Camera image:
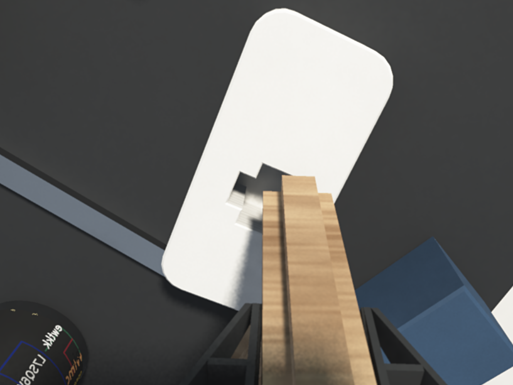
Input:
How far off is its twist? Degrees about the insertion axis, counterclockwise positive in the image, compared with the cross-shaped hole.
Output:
+21

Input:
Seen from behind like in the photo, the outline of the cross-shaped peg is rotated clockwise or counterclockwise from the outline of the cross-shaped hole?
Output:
counterclockwise

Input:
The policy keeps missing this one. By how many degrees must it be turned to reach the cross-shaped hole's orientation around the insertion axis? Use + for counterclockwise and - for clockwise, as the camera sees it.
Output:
-21°

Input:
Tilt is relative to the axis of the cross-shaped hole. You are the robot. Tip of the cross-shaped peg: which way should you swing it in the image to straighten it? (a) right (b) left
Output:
a

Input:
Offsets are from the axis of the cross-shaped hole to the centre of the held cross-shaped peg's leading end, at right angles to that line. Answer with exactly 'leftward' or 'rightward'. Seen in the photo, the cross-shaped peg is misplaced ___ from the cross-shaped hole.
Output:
rightward

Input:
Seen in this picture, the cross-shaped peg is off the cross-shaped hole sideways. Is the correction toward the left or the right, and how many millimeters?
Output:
Toward the left, 9.8 mm

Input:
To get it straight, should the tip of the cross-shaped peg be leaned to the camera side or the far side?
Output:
Lean it 8° to the far side.

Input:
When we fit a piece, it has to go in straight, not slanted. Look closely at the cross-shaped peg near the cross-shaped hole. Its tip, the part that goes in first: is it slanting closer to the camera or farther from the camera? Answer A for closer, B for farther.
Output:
A

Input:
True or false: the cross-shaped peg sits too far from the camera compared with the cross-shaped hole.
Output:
False
